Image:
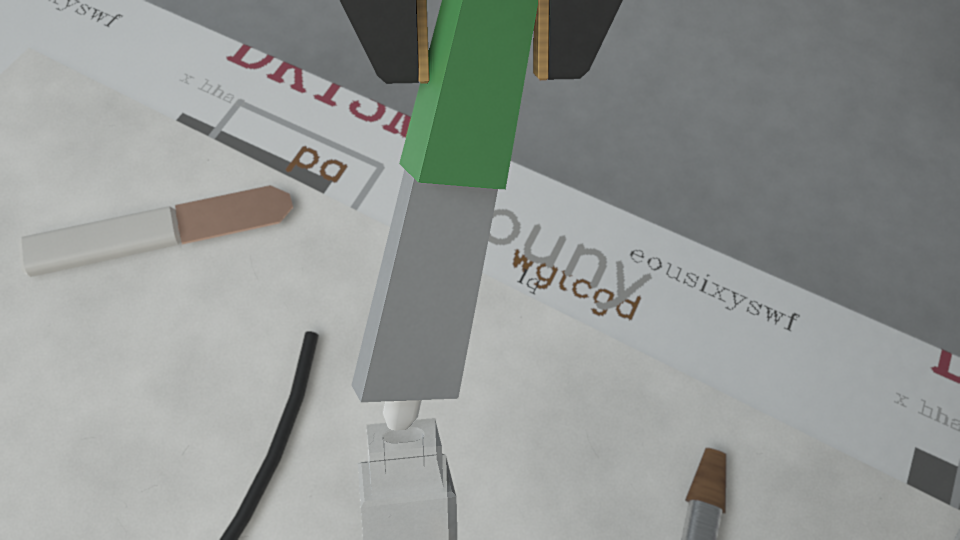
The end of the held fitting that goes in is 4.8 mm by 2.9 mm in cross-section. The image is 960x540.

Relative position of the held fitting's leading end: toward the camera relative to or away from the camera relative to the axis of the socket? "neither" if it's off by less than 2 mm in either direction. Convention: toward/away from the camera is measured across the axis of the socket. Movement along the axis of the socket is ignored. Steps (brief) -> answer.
Tip at (398, 426), socket at (403, 434)
Gap along the axis ≈ 0.5 mm
Pushed straight in, it lands at (398, 429)
Its miss has a component of 5.8 px away from the camera
Scale that way ≈ 3.88 px/mm
Offset = 5.8 / 3.88 = 1.5 mm
Final answer: neither
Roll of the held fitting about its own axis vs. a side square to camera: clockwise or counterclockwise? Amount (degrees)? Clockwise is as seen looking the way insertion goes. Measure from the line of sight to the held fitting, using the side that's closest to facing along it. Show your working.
Across its tip, its midline runs from (387, 426) to (408, 425)
Square to the camera, that would run from (387, 424) to (408, 428)
So it's rolled about 26° counterclockwise
Final answer: counterclockwise, 26 degrees
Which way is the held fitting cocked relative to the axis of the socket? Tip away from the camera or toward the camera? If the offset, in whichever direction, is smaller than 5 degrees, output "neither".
neither
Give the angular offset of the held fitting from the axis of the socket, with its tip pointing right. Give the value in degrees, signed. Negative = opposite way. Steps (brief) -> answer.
Tip at (398, 426)
50 mm back along its center line: (480, 48)
If it were straight, that would be at (377, 36)
The difference has a component of 100.5 px right
At about 8.9 px/mm, that's 100.5 / 8.9 = 11.3 mm
Its tail end leans asin(11.3 / 50) = 13° that way, so its tip points left
Final answer: -13
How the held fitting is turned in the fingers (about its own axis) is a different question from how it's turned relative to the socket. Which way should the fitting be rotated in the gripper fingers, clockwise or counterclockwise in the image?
Clockwise
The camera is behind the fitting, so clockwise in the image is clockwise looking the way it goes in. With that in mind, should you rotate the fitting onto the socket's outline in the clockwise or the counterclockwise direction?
Rotate it in the clockwise direction.
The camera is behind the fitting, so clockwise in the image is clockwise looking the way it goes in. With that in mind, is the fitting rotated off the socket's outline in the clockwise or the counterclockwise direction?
It's rotated off in the counterclockwise direction.
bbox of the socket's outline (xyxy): [383, 427, 423, 442]
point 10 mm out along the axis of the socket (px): (399, 365)
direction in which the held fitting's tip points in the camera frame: [-0.22, 0.91, 0.35]
